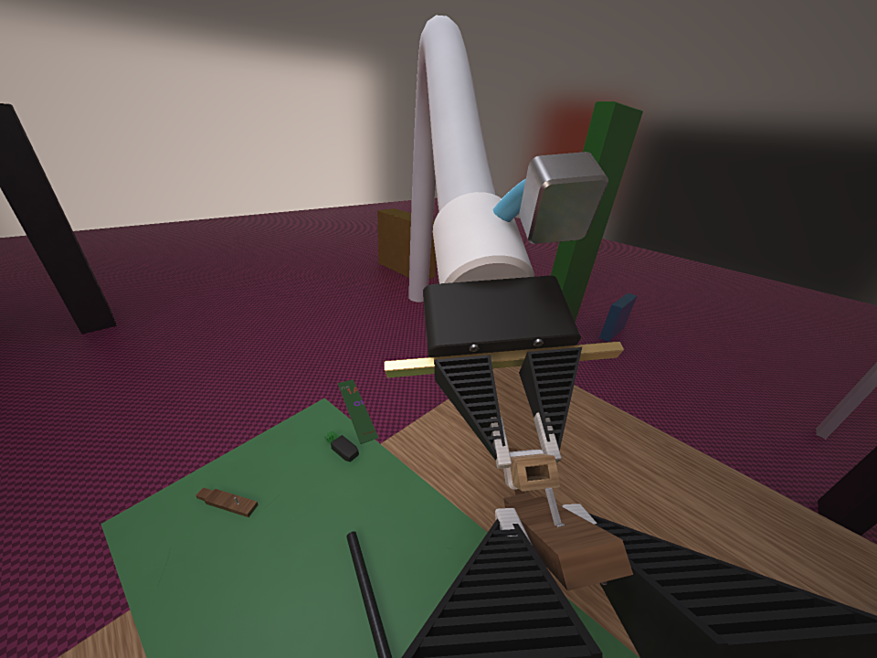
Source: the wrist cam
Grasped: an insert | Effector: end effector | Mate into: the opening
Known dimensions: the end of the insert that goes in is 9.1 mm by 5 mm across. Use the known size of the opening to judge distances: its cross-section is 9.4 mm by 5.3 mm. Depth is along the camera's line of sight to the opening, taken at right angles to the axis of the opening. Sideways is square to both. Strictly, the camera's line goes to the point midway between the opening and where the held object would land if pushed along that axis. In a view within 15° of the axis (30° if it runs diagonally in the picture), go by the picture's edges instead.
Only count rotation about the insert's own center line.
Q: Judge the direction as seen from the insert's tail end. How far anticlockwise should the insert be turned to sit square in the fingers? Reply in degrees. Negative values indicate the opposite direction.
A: -8
